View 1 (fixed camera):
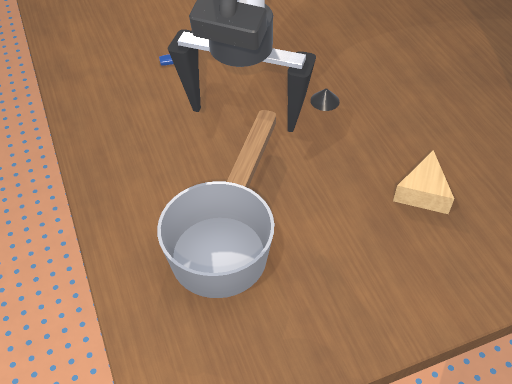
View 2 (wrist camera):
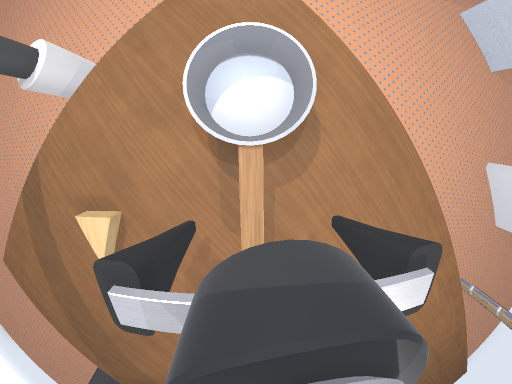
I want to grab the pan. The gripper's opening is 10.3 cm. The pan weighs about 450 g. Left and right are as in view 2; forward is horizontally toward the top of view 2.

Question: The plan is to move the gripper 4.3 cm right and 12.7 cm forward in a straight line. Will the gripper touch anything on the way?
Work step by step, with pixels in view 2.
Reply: Path of the gripper's tip: [264, 224] to [323, 56]
Height above the table: 9.8 cm to 9.8 cm
Nothing is in the way.
Answer: No
